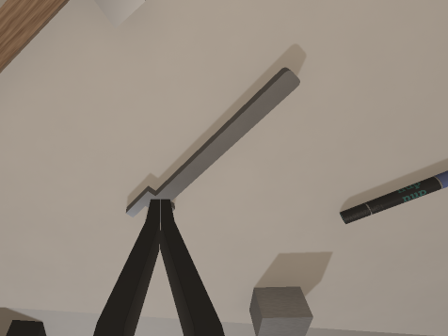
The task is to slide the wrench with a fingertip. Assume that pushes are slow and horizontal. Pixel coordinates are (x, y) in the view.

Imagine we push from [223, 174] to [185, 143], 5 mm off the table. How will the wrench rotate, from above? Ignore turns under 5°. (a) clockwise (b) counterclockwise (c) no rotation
b
